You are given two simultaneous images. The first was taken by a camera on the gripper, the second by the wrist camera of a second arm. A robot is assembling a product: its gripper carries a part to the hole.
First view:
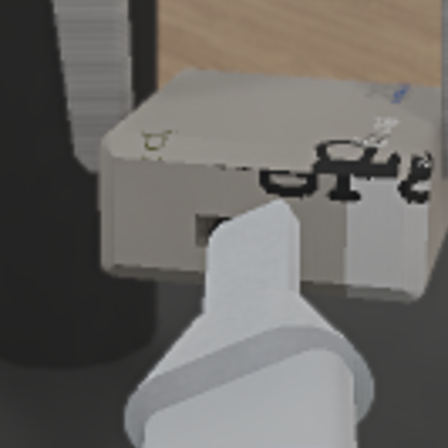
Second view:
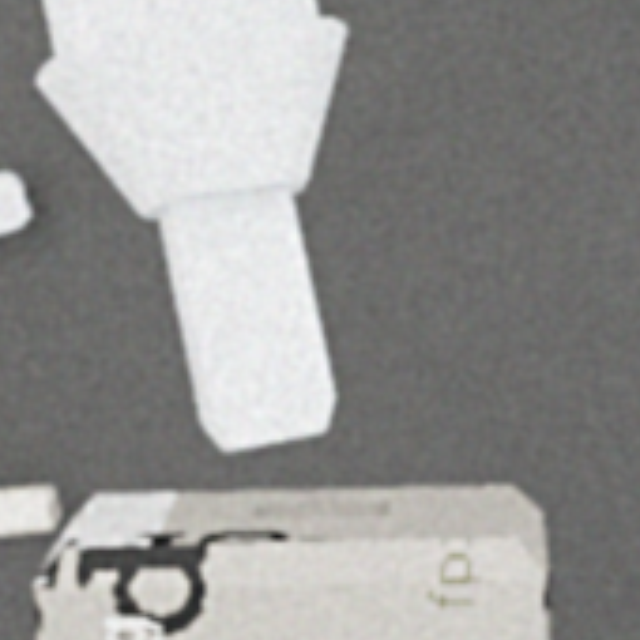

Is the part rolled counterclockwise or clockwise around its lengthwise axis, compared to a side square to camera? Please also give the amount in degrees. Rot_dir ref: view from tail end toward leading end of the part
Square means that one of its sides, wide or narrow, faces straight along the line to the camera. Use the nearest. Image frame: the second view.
19.9° counterclockwise
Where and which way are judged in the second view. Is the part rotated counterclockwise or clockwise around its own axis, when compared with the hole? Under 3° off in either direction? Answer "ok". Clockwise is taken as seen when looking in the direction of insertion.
counterclockwise
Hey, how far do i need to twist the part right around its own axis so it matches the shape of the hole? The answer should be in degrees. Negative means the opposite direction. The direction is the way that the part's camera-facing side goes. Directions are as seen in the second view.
-27.4
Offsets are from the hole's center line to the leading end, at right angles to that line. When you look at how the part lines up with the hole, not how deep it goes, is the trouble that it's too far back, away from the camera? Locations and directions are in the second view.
No
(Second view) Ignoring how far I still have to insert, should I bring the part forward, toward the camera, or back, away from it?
I should bring it back.
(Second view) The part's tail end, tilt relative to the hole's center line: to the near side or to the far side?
far side
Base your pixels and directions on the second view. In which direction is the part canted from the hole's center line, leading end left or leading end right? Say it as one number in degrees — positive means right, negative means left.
9.5
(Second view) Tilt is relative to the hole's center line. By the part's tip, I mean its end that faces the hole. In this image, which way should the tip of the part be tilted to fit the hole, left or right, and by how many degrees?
Left, 9.5 degrees
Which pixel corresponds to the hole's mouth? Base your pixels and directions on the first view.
x=241, y=234
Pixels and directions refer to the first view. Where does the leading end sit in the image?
x=254, y=218
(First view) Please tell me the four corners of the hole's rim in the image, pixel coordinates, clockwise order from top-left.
x=195, y=214, x=288, y=222, x=287, y=254, x=195, y=246
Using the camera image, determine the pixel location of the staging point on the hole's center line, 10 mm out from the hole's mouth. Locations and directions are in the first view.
x=218, y=265
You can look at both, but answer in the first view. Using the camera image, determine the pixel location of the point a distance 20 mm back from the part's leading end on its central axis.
x=250, y=348
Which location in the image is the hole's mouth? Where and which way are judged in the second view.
x=321, y=508
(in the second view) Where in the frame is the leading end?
x=274, y=440
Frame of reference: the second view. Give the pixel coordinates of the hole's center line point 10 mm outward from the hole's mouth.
x=315, y=371
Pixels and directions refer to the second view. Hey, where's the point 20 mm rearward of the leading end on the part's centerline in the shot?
x=215, y=159
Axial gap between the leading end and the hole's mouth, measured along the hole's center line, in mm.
6.2 mm
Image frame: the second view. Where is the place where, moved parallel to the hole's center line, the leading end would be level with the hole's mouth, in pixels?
x=278, y=527
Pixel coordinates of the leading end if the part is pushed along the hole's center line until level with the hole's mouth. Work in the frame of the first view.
x=267, y=200
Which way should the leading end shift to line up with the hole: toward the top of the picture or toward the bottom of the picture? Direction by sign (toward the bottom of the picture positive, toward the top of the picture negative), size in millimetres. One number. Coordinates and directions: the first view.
3.8
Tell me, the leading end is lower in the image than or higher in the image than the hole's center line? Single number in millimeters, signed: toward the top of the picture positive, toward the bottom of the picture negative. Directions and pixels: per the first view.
3.8
